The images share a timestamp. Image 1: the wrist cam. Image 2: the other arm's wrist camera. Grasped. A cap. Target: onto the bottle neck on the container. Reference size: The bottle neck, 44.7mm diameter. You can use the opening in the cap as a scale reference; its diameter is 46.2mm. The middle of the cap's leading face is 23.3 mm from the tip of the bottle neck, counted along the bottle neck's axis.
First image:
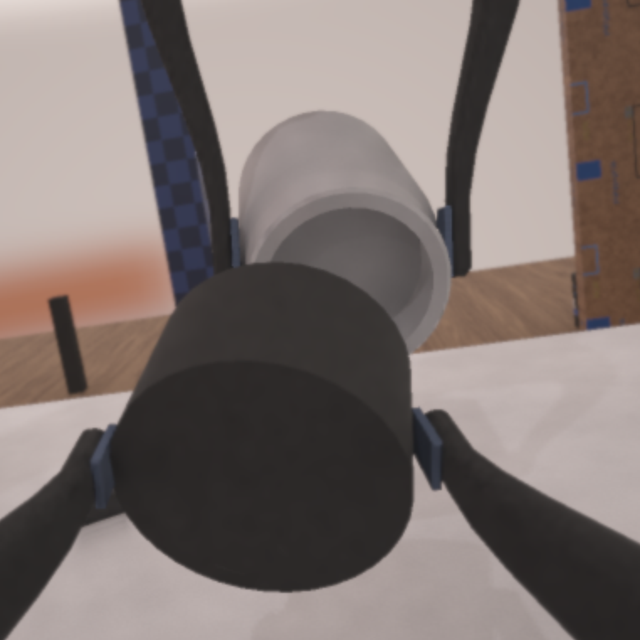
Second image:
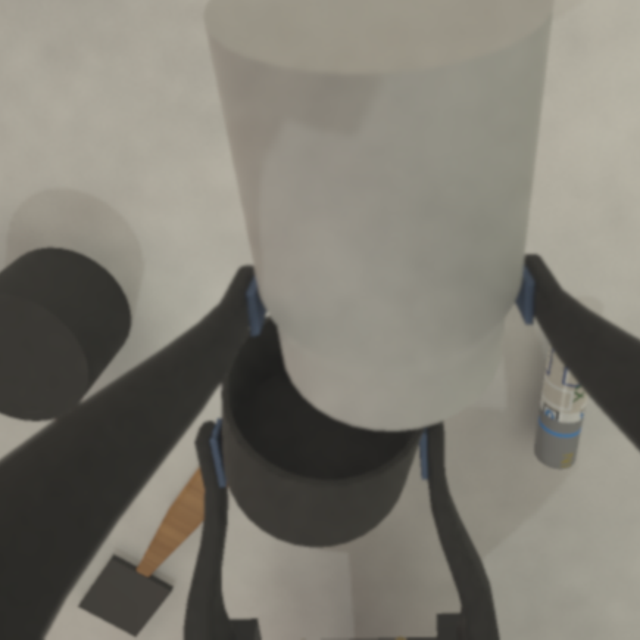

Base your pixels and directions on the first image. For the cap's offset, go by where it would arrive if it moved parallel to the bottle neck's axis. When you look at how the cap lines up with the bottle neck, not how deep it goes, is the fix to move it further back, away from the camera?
No
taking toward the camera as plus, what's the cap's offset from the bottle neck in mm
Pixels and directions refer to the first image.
-5 mm
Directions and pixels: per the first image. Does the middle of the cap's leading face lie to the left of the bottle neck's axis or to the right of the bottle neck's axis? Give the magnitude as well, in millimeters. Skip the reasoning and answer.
16 mm left
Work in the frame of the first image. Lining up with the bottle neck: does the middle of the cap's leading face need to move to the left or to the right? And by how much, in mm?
16 mm right
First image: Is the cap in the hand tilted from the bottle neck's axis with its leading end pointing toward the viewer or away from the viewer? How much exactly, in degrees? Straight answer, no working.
4 degrees toward
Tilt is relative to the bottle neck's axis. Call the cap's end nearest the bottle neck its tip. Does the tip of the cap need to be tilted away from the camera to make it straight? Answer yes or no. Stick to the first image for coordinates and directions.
yes
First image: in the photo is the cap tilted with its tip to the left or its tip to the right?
right
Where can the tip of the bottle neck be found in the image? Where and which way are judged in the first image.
[348, 289]
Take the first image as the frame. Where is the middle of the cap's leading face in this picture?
[282, 375]
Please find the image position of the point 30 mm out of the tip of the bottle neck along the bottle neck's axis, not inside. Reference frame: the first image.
[368, 355]
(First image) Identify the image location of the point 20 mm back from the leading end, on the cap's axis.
[268, 441]
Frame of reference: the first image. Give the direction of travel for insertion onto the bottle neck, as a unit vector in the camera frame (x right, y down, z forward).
[-0.01, -0.46, 0.89]
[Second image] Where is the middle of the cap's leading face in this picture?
[327, 383]
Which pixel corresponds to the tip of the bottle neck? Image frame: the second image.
[391, 337]
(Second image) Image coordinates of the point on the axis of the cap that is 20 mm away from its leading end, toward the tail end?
[321, 427]
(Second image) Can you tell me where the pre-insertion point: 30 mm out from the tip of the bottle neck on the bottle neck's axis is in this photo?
[395, 425]
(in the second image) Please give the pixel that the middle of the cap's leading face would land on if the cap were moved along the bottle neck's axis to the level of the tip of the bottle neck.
[318, 314]
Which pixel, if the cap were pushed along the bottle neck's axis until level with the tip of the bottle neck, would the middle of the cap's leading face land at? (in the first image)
[278, 323]
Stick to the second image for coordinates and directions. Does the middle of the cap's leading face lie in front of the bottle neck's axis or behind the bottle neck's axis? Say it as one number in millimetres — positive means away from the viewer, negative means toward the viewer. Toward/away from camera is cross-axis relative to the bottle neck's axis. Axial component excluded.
8
